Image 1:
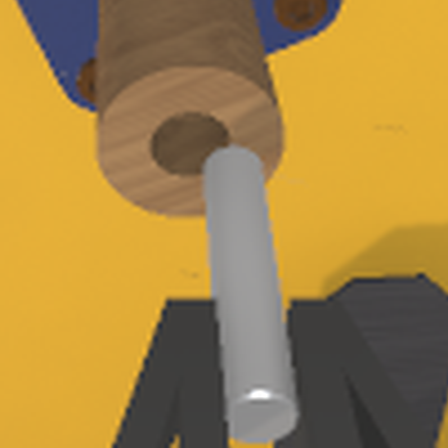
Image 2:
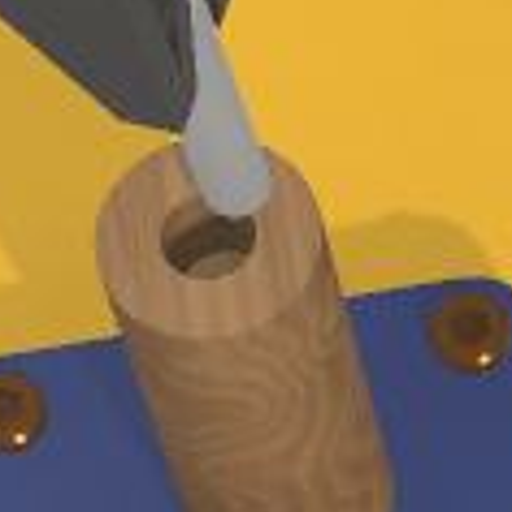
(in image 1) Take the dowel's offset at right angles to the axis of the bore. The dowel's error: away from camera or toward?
Away from the camera.

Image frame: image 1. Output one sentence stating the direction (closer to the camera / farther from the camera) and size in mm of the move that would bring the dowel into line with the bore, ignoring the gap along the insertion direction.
Move it 1.9 mm closer to the camera.

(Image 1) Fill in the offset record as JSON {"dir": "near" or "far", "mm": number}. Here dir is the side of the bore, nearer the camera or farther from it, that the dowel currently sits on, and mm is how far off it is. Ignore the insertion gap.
{"dir": "far", "mm": 1.9}

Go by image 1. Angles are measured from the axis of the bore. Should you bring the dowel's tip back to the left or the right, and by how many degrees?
The left, 1.9°

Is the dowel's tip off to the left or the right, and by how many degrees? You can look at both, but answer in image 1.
The right, 1.9°

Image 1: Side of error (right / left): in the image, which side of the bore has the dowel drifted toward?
Right
